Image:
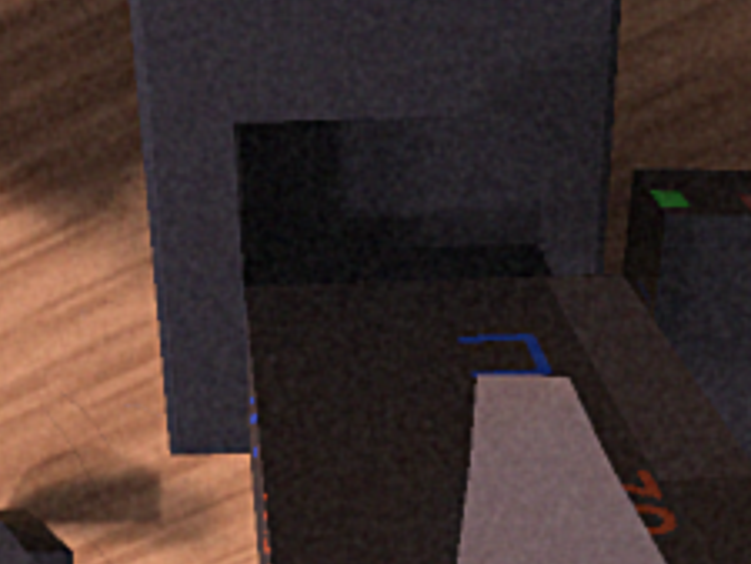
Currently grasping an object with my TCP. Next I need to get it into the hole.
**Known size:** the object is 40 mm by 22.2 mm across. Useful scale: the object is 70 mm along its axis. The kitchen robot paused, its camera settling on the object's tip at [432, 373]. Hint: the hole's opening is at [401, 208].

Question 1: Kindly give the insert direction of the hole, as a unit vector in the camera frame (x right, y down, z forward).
[-0.06, -0.46, 0.88]
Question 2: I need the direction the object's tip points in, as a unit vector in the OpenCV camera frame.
[-0.12, -0.48, 0.87]
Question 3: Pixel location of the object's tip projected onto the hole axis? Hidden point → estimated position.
[425, 313]
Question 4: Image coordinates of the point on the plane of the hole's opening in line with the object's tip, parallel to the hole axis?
[407, 260]
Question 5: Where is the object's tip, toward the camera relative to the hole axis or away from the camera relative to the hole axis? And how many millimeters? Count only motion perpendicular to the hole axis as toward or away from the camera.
away, 7.1 mm
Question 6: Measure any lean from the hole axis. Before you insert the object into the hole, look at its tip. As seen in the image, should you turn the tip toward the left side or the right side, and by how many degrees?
The right side, 3 degrees
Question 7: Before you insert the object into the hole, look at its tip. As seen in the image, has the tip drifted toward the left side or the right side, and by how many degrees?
The left side, 3 degrees
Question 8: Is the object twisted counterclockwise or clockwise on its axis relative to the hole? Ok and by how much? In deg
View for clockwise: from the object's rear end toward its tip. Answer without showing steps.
clockwise, 1°
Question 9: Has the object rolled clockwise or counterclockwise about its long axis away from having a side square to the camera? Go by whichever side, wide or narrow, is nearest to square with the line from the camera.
clockwise
